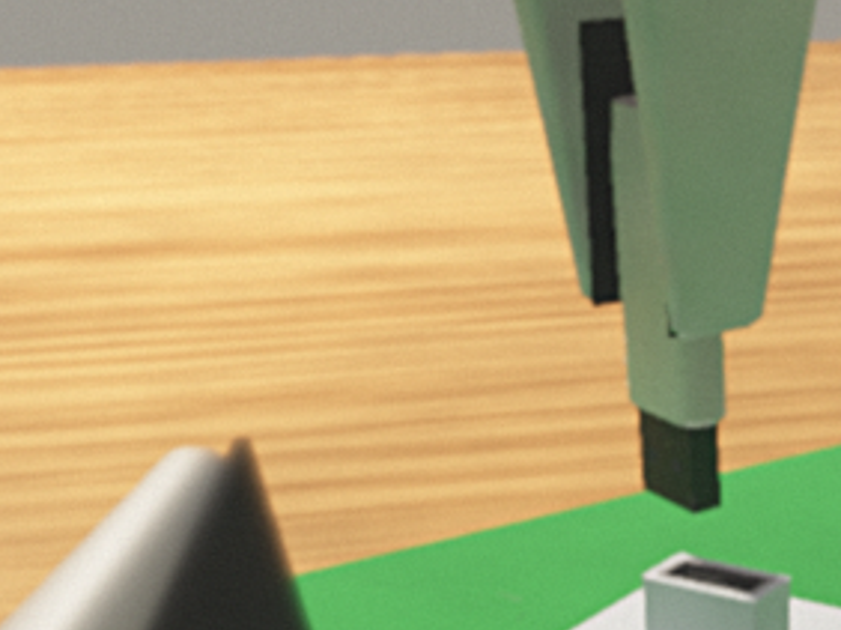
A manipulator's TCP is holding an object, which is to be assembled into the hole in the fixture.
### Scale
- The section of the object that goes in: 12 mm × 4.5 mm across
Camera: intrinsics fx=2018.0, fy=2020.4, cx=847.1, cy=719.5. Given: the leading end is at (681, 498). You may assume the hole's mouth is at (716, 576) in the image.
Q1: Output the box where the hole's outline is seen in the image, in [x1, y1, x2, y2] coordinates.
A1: [663, 561, 769, 593]
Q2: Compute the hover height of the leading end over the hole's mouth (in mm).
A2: 5.9 mm
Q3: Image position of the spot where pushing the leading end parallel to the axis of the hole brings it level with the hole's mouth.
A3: (683, 541)
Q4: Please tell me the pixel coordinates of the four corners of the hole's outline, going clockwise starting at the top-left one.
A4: (663, 574), (684, 561), (769, 579), (749, 593)
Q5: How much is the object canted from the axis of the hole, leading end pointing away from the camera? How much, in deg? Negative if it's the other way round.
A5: +1
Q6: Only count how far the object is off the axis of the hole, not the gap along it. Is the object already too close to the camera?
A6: No
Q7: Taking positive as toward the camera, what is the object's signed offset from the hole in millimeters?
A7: -12.6 mm
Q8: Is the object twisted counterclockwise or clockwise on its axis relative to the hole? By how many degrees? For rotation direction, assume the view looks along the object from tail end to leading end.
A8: clockwise, 23°
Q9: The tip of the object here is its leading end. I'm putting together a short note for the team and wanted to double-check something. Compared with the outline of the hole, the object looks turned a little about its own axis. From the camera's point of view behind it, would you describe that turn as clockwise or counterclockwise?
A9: Clockwise
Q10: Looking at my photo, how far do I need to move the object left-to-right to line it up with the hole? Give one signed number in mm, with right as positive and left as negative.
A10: +4.1 mm
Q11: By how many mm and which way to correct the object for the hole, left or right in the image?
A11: 4.1 mm right
